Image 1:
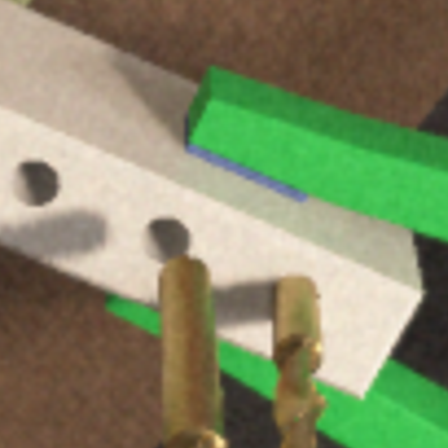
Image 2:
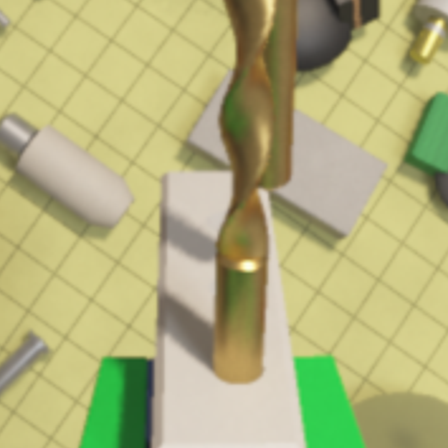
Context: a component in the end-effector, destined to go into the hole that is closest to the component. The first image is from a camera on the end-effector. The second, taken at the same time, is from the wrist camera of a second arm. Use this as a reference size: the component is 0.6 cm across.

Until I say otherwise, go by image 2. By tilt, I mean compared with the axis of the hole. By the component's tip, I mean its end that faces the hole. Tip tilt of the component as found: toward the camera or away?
As found, the tip is tilted 4° away from the camera.
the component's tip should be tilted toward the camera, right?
yes
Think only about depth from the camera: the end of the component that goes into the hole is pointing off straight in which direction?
Away from the camera
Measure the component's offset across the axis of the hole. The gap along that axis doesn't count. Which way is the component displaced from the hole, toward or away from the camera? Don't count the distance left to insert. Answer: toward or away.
toward
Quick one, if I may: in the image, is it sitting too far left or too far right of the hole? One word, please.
right
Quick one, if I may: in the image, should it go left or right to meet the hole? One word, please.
left
